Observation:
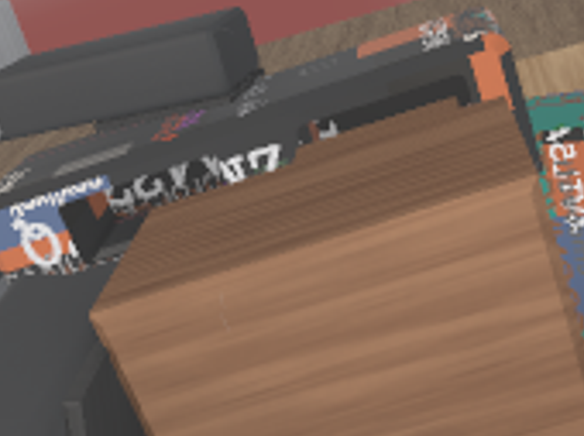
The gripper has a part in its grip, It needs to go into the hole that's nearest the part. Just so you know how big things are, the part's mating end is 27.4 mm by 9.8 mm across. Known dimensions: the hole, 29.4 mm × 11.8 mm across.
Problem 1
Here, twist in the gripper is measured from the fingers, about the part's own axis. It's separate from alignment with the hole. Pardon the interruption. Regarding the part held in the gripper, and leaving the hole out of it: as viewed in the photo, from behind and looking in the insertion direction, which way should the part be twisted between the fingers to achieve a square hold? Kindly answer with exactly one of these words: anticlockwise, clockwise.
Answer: clockwise
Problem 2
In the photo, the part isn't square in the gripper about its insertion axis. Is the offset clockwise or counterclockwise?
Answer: Counterclockwise
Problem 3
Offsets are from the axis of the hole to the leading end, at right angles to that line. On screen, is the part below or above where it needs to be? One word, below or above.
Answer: below
